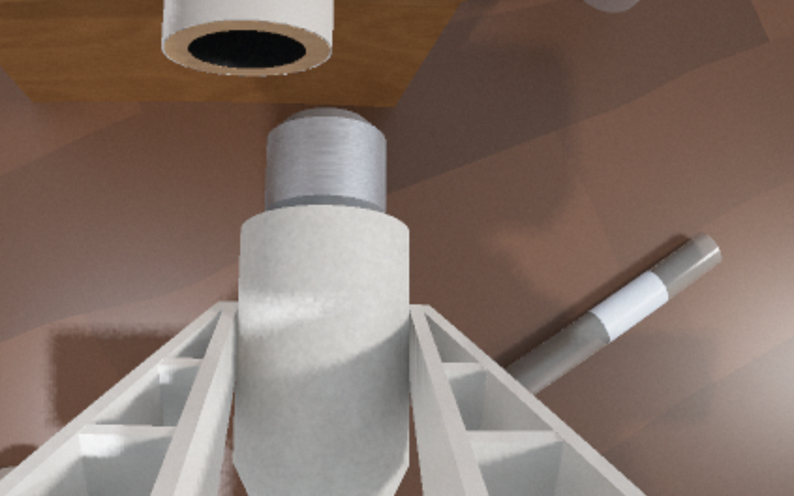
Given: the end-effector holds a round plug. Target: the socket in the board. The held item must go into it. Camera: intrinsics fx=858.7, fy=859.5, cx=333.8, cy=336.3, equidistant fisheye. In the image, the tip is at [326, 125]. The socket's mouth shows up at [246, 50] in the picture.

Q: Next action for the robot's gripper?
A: Swing the round plug's tail end 11° away from the viewer, pivoting on its tip. Shift the round plug 10.2 mm to the left. Then guide it straight in.
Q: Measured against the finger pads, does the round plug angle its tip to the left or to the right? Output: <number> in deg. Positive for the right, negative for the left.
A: 0
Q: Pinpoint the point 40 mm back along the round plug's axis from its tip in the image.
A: [321, 455]
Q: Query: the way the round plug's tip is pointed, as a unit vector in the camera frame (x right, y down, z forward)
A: [0.01, -0.98, 0.19]
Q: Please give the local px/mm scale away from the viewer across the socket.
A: 2.6
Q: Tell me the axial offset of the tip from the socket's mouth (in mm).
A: 9.9 mm
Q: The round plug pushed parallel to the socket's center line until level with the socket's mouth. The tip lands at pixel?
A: [327, 50]
